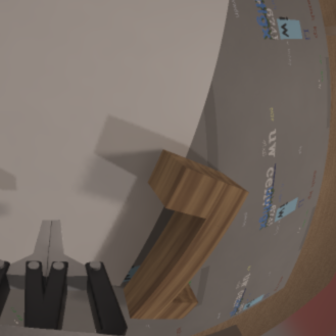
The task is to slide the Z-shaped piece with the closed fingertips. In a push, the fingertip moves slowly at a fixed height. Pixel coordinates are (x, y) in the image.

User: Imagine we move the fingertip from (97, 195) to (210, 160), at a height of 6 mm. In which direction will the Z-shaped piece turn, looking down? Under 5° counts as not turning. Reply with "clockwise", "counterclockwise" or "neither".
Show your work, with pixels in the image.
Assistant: In the image, it goes mostly right.
The center of mass is at (179, 252). Projected to the push's height, it's at (174, 244).
The push's line passes above the center of mass.
Pushing right, above the center of mass, turns it clockwise.
Answer: clockwise
